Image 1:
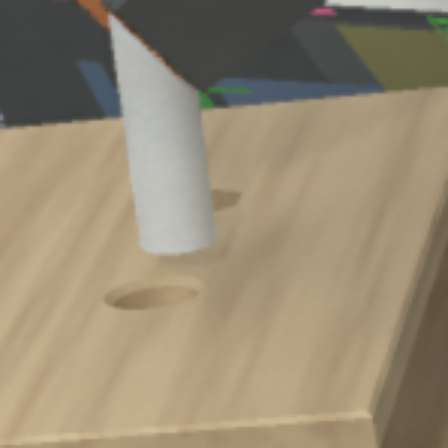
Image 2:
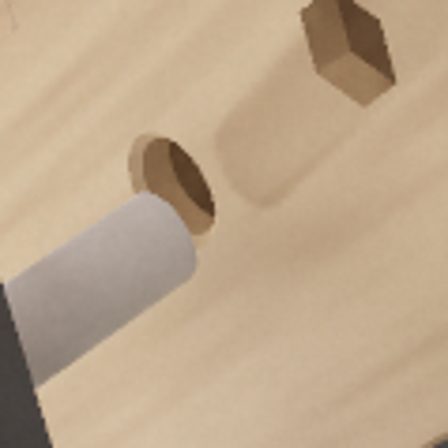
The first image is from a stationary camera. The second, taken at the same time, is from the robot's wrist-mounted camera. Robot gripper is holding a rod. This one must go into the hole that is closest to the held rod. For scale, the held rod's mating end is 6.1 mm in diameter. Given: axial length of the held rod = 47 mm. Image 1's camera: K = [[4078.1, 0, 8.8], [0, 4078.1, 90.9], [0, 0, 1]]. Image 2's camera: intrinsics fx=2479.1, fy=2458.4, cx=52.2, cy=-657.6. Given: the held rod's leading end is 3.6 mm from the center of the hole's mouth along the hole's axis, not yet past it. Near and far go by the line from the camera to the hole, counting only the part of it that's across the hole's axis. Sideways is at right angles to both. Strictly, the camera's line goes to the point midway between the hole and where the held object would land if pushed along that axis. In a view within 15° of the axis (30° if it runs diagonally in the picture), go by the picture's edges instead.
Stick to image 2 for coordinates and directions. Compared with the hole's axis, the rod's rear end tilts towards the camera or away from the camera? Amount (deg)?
away, 2°

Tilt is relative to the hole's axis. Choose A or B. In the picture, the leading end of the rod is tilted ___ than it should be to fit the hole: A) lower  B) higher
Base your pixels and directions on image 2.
B

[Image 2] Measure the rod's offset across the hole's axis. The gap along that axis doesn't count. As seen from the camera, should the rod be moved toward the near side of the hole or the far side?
far

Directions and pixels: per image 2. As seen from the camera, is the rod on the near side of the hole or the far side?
near

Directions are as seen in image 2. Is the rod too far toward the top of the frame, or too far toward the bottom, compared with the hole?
Too far toward the bottom
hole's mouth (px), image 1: (154, 292)
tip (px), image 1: (178, 240)
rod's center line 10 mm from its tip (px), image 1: (162, 120)
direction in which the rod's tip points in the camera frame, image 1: [0.14, 0.94, 0.30]
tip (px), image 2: (162, 236)
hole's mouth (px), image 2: (171, 190)
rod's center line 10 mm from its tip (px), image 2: (46, 317)
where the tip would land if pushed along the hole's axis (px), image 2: (202, 211)
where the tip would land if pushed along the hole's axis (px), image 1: (185, 283)

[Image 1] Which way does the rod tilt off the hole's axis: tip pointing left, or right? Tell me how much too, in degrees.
left, 1°
